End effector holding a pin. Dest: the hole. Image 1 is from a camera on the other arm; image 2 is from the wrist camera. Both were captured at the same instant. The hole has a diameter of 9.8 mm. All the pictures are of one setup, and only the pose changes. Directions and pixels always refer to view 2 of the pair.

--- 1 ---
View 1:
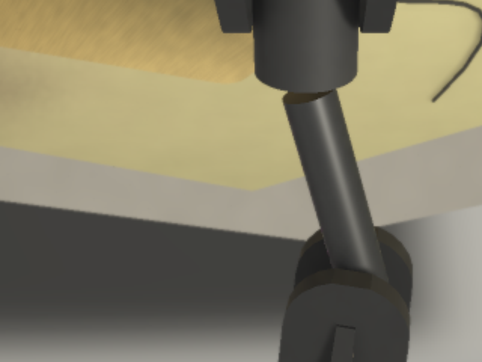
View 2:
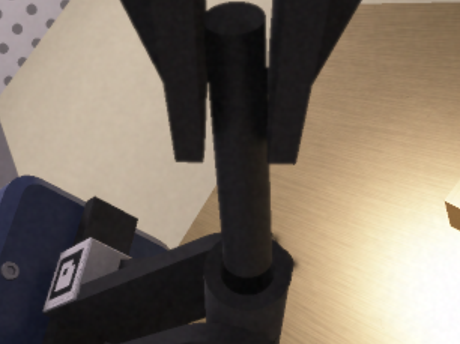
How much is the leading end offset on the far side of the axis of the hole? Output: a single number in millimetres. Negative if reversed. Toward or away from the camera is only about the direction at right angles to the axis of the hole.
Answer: 0
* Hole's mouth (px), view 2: (247, 270)
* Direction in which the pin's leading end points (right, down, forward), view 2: [0.07, 0.71, 0.70]

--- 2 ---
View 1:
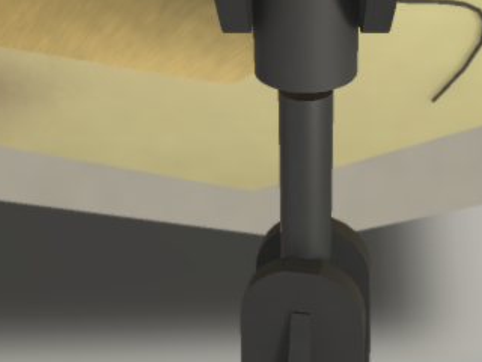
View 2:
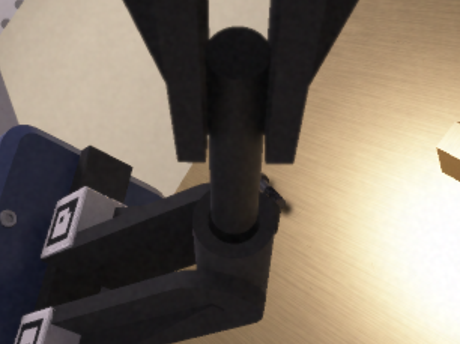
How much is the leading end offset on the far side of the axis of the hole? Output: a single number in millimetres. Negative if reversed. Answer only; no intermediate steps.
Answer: 0
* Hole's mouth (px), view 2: (234, 219)
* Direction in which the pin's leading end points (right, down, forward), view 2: [0.02, 0.43, 0.90]

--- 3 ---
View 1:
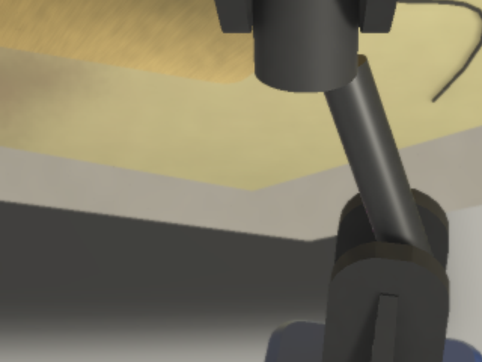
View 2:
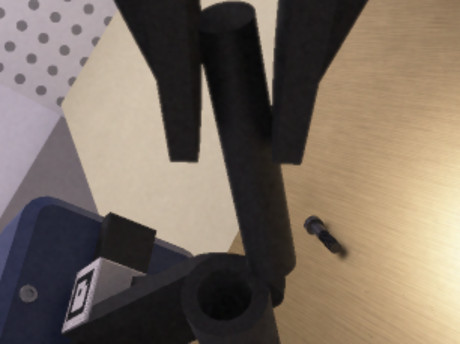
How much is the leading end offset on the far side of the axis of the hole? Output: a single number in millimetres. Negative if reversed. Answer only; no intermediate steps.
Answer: 2
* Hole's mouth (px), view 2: (224, 294)
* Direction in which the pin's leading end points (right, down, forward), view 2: [0.19, 0.73, 0.65]

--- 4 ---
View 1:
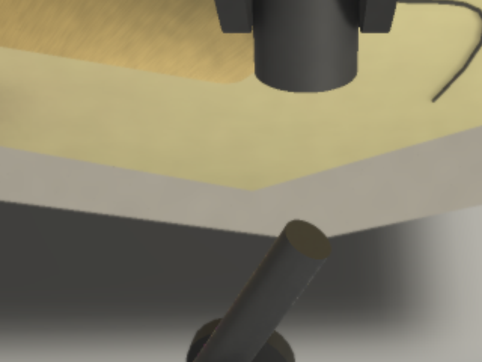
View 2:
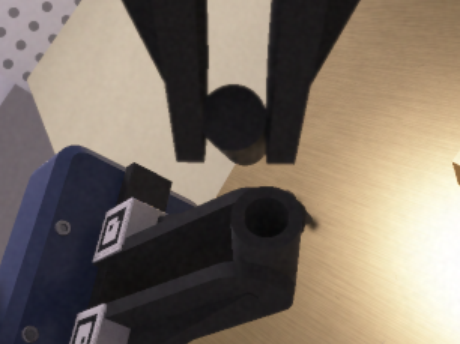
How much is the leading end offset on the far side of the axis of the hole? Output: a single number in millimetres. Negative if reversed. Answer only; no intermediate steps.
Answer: 1
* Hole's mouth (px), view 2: (266, 217)
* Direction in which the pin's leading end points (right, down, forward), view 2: [0.08, -0.02, 1.00]

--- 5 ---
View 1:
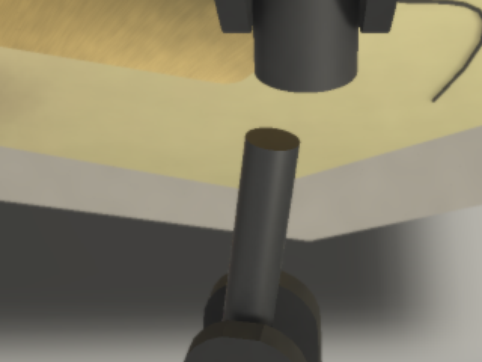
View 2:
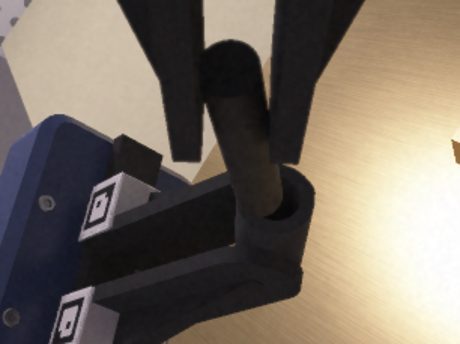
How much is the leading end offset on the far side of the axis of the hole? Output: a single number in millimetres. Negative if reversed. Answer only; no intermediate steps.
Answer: -5
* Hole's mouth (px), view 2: (275, 198)
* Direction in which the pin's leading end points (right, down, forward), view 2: [0.14, 0.32, 0.94]

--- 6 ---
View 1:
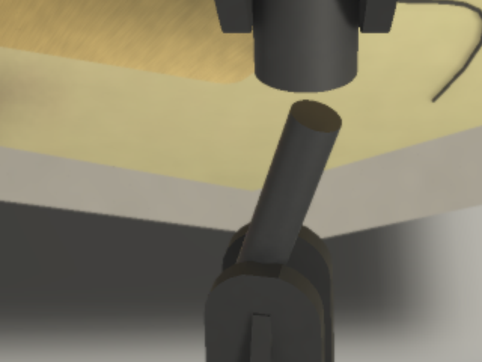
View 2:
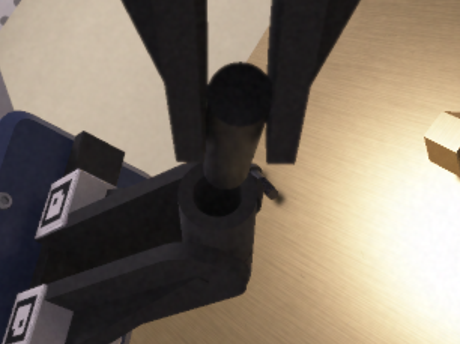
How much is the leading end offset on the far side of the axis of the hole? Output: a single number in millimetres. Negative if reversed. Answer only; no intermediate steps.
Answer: 1
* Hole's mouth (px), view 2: (217, 194)
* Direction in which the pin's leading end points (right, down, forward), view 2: [-0.02, 0.14, 0.99]
